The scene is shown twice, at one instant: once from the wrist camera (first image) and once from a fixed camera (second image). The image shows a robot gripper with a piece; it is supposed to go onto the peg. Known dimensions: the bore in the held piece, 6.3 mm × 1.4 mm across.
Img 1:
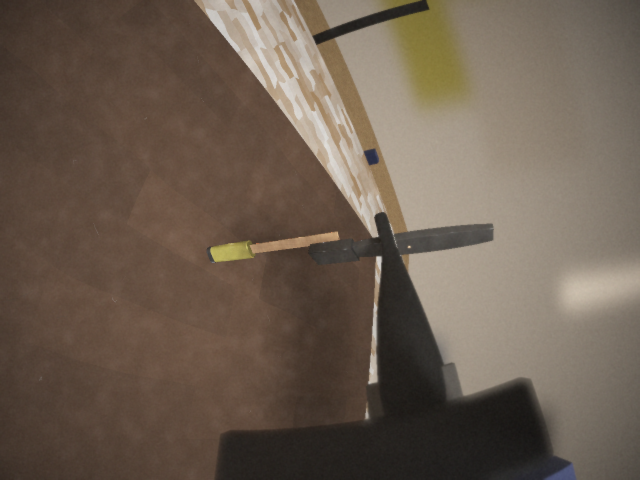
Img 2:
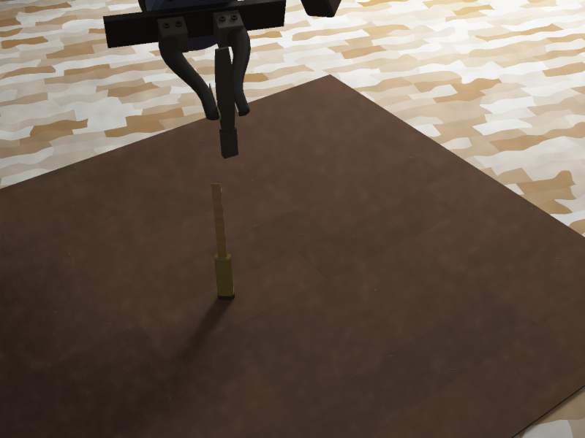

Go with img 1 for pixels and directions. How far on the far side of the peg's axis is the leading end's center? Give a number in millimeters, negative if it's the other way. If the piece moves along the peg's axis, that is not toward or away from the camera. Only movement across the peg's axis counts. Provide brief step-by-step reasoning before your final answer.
Img 1: leading end at [313, 254], peg at [338, 236]
Img 2: leading end at [229, 155], peg at [215, 183]
Let g be the gap along the axis, d the offset away from img 1's camera, and s the offset downward in img 1
s ≈ 7.1 mm
In img 1 it looks -11.9 mm out along the axis: 0.92 g + 0.39 d - 0.01 s = -11.9
In img 2 it looks 17.3 mm out along the axis: 0.81 g - 0.49 d + 0.32 s = 17.3
Solving: g = 0.1 mm, d = -30.5 mm
Answer: -30.5
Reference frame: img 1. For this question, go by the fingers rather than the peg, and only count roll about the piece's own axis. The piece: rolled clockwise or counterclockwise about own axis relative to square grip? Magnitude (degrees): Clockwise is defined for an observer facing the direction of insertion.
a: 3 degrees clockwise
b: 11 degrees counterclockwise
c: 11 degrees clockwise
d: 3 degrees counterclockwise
b
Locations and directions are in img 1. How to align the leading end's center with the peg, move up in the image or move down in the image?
Up
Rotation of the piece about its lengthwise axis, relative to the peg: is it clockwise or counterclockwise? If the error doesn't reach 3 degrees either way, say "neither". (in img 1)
Counterclockwise
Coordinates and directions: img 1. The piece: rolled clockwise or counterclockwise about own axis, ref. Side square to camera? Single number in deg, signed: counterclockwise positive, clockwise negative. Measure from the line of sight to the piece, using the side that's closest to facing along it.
-35
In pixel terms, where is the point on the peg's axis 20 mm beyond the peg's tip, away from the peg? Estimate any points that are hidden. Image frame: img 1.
[374, 231]
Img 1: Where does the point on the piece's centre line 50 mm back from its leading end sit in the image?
[429, 240]
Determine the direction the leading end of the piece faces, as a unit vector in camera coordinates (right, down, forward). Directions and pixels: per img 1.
[-0.88, 0.12, 0.45]
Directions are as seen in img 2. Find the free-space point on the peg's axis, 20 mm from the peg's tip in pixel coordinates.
[213, 156]
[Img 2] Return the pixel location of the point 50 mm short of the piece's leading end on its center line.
[224, 86]
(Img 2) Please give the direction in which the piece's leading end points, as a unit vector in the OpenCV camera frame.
[0.01, 0.78, 0.63]
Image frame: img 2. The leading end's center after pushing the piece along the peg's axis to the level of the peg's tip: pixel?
[230, 155]
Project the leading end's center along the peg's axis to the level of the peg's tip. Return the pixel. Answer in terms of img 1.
[313, 254]
